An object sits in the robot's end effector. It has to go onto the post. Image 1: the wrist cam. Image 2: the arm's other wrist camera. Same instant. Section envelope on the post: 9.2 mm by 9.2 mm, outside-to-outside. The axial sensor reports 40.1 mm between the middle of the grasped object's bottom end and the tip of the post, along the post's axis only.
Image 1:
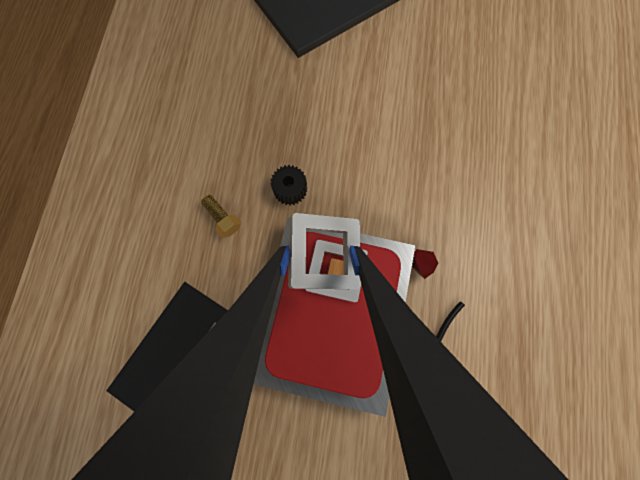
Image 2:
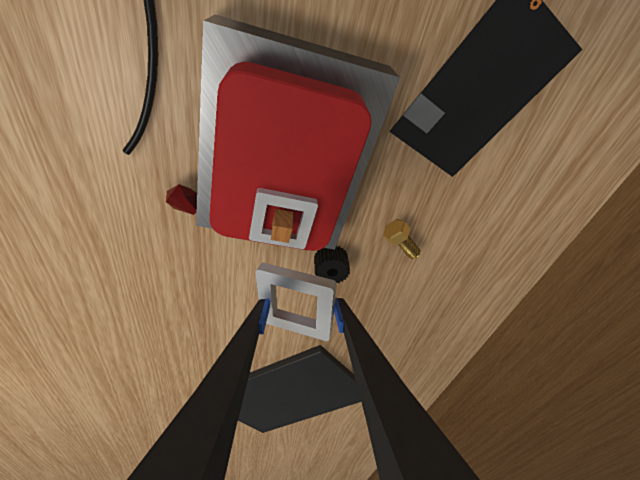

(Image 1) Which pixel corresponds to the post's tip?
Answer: (337, 268)
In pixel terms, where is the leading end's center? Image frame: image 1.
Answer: (323, 253)
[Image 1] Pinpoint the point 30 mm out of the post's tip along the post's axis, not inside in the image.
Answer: (341, 259)
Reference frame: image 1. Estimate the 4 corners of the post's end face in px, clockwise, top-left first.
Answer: (331, 258), (347, 261), (344, 278), (327, 274)
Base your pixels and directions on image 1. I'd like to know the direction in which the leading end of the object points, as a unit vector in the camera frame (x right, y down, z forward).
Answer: [-0.35, 0.15, 0.92]
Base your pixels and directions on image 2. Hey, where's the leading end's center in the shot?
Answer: (298, 298)
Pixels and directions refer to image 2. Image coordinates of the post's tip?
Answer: (281, 234)
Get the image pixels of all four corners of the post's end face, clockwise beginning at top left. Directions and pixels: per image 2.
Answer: (273, 225), (292, 229), (288, 243), (270, 240)
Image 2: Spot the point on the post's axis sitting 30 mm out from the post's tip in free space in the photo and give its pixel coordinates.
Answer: (278, 278)
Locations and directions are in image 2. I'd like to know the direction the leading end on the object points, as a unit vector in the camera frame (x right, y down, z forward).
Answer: [0.31, -0.56, 0.77]
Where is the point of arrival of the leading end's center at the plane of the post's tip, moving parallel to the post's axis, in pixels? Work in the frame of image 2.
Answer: (298, 236)
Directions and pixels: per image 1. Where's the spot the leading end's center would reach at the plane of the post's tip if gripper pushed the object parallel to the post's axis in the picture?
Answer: (322, 265)
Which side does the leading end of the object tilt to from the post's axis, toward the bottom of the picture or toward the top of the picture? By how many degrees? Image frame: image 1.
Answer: 2.6° up
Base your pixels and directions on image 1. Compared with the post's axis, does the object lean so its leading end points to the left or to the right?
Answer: Left
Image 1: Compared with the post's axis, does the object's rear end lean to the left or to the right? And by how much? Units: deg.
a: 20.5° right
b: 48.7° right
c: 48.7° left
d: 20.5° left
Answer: a
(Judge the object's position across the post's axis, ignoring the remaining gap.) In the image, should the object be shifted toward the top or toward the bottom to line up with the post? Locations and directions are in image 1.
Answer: Toward the bottom
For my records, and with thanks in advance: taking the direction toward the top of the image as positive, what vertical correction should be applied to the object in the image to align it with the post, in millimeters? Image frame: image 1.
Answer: -1.2 mm
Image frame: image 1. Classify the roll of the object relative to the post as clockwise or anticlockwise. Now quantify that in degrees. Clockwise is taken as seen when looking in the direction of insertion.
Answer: 12.9° anticlockwise
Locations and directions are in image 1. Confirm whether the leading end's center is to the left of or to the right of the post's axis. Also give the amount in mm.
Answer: 8.4 mm left
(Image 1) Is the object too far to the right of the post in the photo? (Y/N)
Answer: N
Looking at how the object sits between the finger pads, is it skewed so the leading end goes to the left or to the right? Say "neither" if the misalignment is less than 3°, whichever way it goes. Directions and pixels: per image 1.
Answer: Left
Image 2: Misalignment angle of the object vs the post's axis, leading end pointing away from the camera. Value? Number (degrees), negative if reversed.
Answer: 1.6
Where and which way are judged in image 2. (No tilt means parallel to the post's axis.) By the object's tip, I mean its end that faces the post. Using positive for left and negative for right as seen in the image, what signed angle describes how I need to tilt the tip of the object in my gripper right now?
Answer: 20.7°
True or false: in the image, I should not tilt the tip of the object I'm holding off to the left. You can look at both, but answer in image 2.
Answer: False
